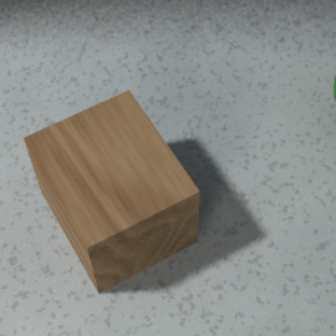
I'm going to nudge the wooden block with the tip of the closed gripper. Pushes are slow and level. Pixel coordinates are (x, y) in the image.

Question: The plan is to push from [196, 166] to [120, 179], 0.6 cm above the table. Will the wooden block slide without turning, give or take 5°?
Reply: No

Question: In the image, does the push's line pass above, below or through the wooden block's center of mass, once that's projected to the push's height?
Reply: Above it

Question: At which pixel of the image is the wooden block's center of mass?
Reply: [114, 191]

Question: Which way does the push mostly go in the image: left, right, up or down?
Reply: left
